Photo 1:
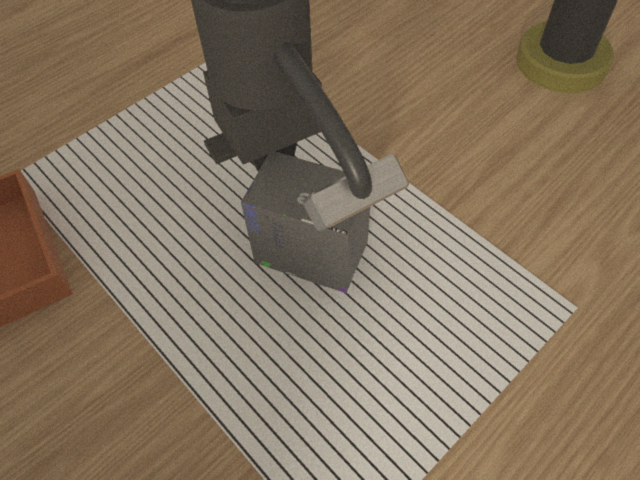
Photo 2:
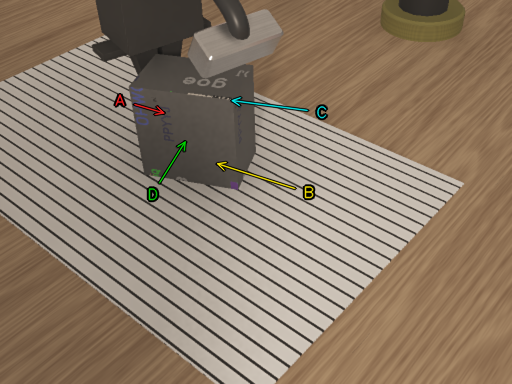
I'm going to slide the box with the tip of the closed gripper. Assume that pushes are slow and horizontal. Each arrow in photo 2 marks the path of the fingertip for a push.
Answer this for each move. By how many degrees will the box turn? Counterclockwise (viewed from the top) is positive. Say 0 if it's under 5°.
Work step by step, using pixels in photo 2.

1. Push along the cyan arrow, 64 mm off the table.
Center of mass: (196, 121)
Path: (307, 110) to (232, 100)
The line of the push goes through the center of mass.
That leaves almost no lever to turn it.
Answer: 0
